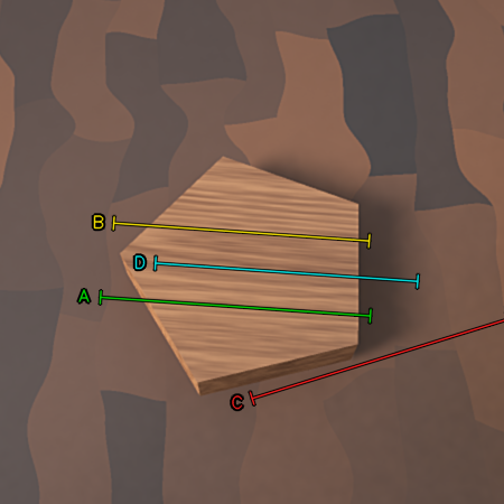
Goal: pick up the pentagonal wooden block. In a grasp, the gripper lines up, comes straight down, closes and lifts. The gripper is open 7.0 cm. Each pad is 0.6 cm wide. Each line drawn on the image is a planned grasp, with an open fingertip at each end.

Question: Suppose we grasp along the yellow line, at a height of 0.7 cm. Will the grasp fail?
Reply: No.
